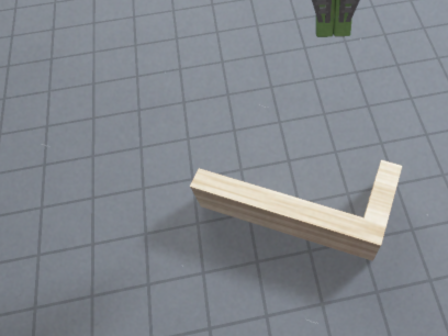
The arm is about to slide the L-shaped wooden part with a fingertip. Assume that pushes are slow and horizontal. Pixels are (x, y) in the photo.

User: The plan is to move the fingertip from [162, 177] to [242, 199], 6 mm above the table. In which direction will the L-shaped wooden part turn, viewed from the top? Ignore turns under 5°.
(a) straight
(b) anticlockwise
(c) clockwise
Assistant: a
